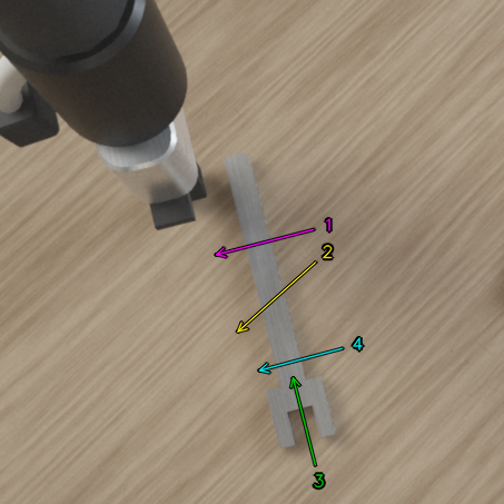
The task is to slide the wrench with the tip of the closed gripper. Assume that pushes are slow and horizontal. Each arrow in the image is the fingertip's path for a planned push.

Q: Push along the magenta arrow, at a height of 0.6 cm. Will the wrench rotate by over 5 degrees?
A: Yes.
